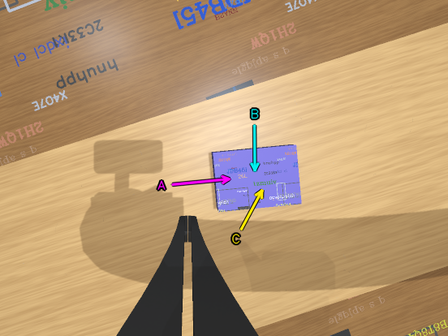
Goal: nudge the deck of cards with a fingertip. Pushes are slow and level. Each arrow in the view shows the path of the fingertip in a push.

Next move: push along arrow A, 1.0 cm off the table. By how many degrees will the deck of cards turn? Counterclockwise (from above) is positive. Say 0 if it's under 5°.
0
